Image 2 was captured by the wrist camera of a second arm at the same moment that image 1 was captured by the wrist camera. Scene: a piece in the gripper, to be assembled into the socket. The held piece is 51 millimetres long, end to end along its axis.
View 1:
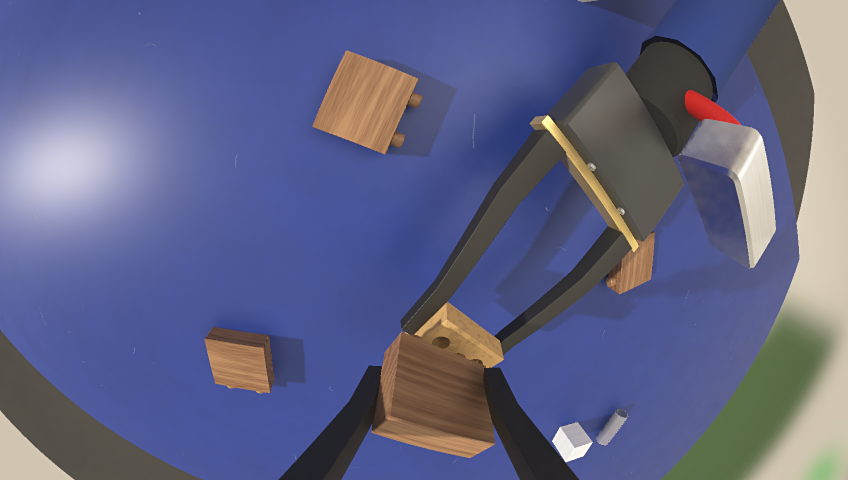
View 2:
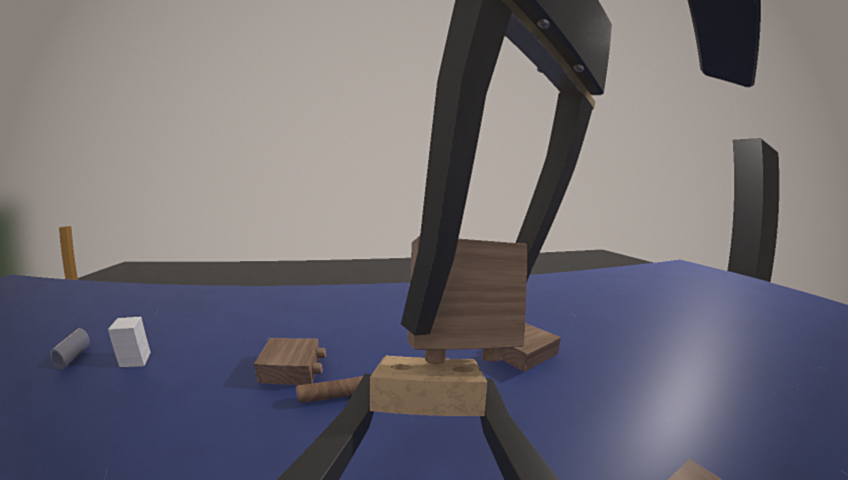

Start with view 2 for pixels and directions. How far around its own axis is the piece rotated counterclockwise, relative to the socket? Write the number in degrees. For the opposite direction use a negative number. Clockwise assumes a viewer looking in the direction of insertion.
13

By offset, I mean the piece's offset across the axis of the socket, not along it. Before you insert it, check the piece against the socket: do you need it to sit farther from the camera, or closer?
Closer

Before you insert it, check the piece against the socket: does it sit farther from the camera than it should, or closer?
Farther

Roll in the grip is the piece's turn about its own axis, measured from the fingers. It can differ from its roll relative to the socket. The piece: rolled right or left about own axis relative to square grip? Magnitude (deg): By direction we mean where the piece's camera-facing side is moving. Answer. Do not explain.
31° left

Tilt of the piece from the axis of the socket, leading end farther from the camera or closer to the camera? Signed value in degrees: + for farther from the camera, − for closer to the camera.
-1
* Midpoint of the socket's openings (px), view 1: (458, 354)
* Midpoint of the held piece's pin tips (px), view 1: (436, 349)
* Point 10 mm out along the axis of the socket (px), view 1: (459, 368)
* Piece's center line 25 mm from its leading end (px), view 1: (435, 389)
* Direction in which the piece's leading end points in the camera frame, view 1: [0.04, -0.47, 0.88]
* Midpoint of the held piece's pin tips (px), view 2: (464, 361)
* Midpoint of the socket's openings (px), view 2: (432, 368)
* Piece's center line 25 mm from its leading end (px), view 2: (467, 303)
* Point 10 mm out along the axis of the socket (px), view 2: (433, 345)
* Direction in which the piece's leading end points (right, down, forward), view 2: [-0.04, 0.99, -0.16]
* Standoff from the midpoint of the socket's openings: 3.0 mm
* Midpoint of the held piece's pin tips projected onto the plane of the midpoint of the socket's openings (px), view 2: (464, 367)
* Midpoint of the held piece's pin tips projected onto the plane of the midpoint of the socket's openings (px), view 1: (436, 345)

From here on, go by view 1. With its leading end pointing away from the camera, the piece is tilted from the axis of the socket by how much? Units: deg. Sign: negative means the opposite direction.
-1

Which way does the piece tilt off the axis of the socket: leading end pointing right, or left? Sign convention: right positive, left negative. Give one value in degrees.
1
